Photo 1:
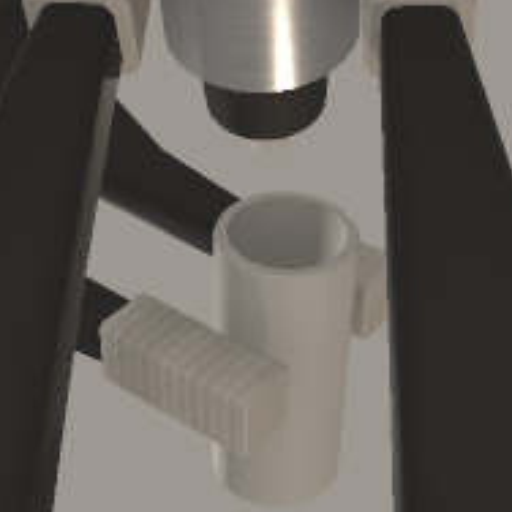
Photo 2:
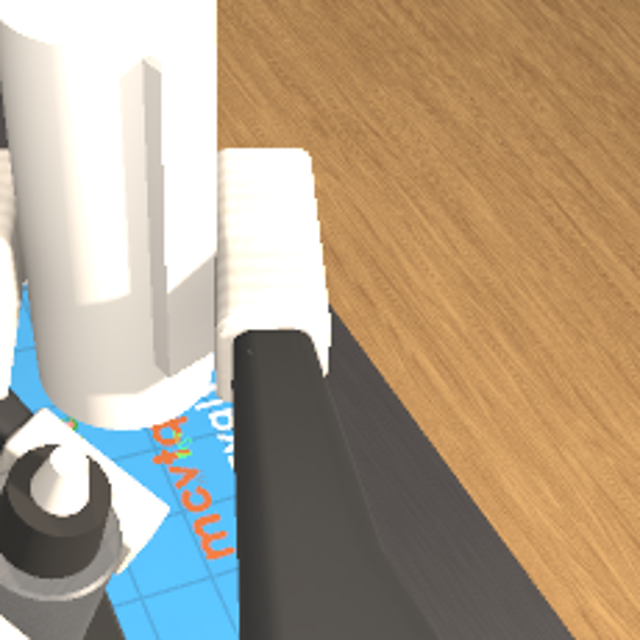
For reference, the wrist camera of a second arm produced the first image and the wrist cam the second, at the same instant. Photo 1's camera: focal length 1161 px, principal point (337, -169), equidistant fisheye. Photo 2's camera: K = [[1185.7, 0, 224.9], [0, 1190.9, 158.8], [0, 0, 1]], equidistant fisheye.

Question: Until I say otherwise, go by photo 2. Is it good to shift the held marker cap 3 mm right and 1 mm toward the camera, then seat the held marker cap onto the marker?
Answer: No. That move goes the wrong way. Tilt the held marker cap's tail end 15.9° right and 2.5° toward the camera, pivoting on its leading end. Move the held marker cap 3 mm left and 1 mm toward the camera. Then push it straight on.
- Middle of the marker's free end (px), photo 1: (268, 138)
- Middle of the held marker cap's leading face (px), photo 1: (287, 231)
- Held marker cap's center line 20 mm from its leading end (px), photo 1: (281, 338)
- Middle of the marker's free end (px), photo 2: (69, 460)
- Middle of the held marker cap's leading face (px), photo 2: (125, 364)
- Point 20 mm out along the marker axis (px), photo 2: (99, 370)
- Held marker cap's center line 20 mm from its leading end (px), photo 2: (116, 229)
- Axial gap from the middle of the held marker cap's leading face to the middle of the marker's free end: 22 mm
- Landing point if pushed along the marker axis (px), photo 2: (89, 463)
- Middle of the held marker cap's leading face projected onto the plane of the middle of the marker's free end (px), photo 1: (281, 125)
